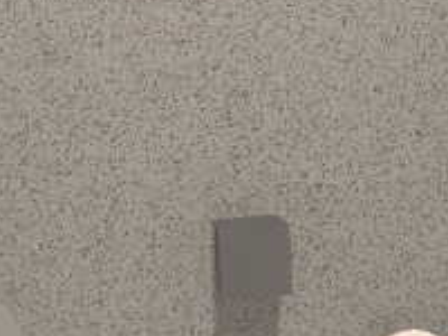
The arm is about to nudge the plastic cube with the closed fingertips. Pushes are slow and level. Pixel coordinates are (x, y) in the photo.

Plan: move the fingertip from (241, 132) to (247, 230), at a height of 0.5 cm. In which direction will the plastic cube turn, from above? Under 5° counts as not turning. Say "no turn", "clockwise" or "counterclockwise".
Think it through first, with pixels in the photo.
In the photo, it goes mostly down.
The center of mass is at (251, 255). Projected to the push's height, it's at (248, 251).
The push's line passes through the center of mass.
Pushing down, through the center of mass, slides it with almost no turn.
Answer: no turn
